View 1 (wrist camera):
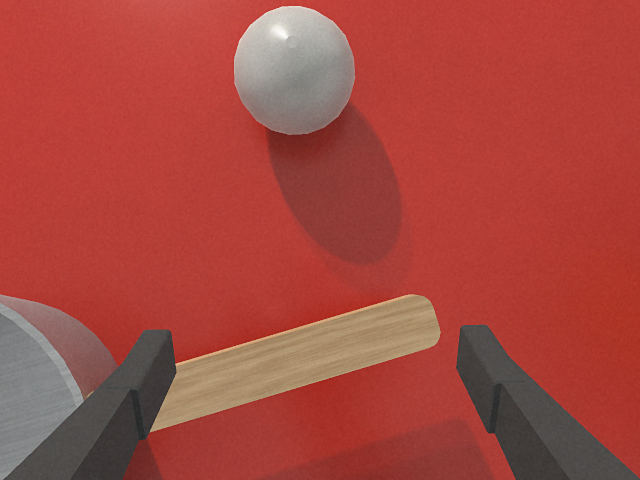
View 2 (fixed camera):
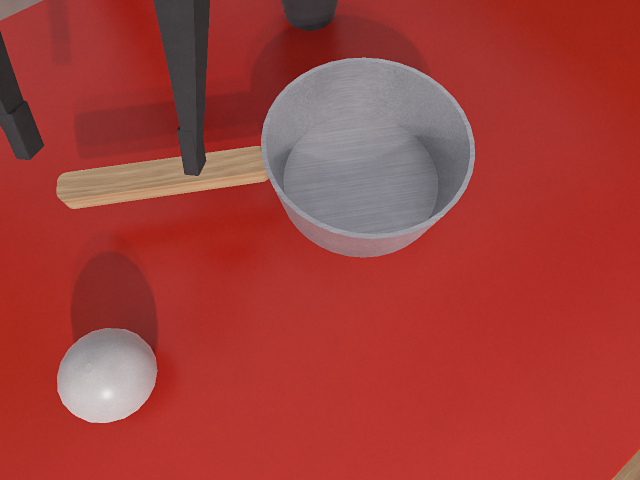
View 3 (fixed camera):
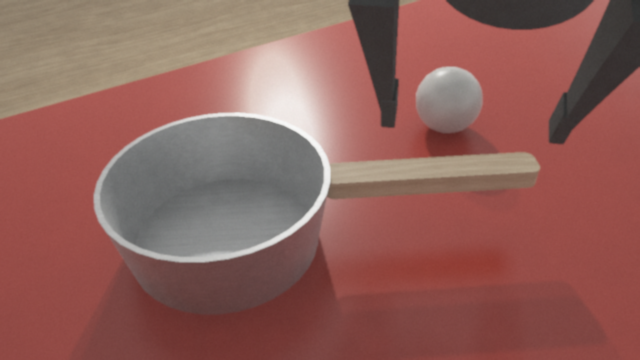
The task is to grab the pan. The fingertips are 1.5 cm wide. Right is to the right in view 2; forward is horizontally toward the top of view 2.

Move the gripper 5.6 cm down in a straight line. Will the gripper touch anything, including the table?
Yes
